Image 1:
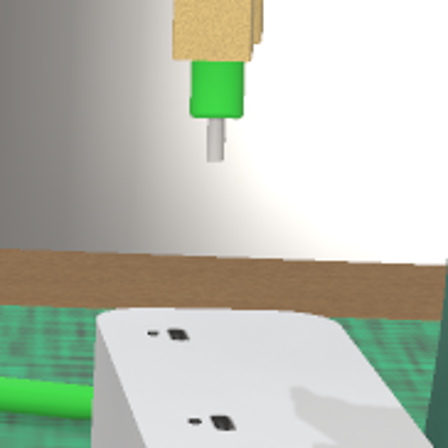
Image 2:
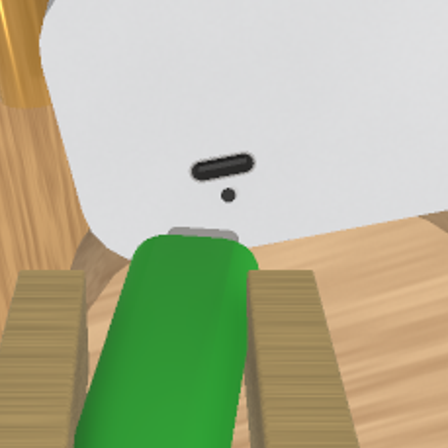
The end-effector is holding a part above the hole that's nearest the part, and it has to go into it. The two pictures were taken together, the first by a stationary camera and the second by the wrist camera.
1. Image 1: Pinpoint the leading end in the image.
(215, 160)
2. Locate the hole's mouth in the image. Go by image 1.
(178, 334)
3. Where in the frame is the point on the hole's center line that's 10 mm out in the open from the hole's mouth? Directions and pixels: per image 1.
(181, 276)
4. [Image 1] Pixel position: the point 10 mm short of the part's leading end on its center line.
(217, 99)
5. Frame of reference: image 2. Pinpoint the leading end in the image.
(203, 236)
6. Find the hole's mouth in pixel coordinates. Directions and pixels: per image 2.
(222, 167)
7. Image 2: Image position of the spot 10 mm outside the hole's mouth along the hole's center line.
(224, 199)
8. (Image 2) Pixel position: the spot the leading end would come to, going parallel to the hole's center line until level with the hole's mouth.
(199, 137)
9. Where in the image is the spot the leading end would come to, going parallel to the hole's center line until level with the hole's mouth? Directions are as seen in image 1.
(205, 332)
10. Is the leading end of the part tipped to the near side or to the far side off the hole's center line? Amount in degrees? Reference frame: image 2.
1° to the near side
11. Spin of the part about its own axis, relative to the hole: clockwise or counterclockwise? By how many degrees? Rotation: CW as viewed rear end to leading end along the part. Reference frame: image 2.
12° clockwise
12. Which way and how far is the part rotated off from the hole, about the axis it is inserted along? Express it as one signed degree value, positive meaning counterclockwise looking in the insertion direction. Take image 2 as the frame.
-12°
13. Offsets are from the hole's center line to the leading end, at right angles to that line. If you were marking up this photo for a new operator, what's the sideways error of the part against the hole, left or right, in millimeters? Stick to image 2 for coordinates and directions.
Left, 3 mm
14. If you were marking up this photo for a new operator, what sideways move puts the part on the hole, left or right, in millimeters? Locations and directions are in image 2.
Right, 3 mm
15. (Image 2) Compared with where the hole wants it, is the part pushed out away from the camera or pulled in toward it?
Pulled in
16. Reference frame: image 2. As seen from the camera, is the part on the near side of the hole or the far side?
near
